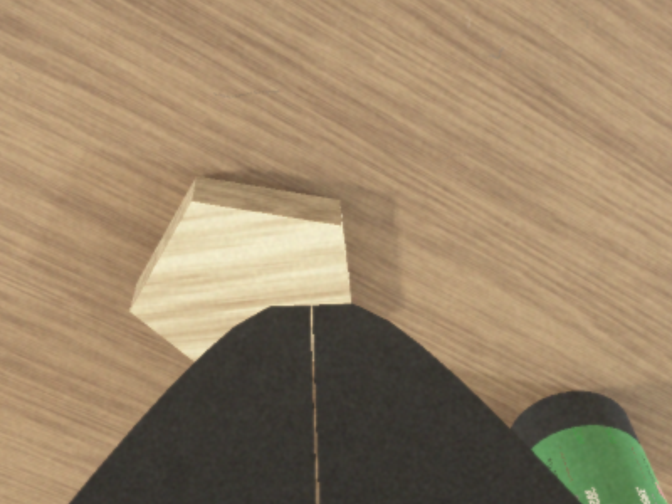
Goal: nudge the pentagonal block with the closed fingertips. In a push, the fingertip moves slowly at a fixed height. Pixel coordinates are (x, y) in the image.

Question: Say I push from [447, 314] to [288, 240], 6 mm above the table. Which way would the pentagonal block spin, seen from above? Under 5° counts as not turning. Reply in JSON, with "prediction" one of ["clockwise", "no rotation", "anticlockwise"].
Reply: {"prediction": "anticlockwise"}
